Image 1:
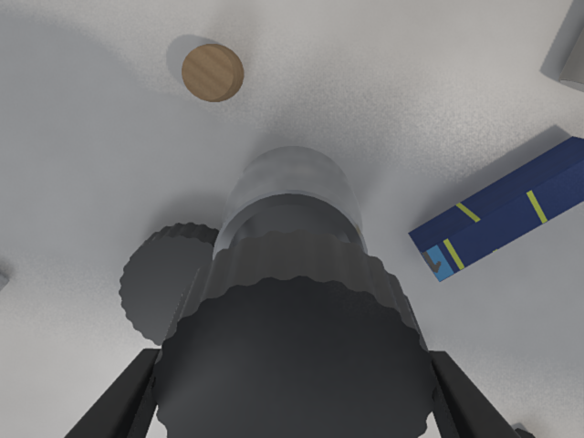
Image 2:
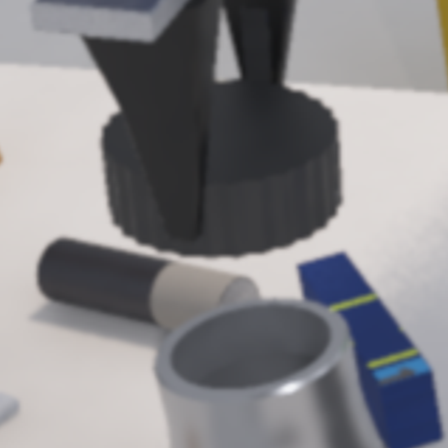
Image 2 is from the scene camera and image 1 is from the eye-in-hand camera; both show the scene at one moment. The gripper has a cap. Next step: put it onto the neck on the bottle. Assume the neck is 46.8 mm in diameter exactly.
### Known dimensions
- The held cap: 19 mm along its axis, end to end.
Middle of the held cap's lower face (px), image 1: [294, 338]
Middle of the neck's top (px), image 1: [290, 266]
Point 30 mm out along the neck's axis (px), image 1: [288, 313]
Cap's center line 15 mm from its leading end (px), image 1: [293, 385]
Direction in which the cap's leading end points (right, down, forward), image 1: [0.01, -0.39, 0.92]
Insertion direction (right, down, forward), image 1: [0.01, -0.28, 0.96]
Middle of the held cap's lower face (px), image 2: [227, 201]
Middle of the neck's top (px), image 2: [251, 345]
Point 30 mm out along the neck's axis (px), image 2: [228, 238]
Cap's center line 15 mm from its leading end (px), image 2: [222, 145]
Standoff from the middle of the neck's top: 39 mm
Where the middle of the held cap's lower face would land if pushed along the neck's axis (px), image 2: [257, 342]
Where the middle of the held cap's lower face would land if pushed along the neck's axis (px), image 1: [295, 270]
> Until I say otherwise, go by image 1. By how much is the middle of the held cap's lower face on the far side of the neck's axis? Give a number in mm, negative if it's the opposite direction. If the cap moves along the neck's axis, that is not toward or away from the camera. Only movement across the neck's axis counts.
1
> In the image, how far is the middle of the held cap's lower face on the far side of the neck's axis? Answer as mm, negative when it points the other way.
1
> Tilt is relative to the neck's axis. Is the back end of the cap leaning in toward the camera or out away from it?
away
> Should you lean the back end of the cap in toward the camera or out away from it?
toward
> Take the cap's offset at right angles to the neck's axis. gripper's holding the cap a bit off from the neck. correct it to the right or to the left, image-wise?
to the left
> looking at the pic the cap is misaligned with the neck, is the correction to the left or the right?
to the left
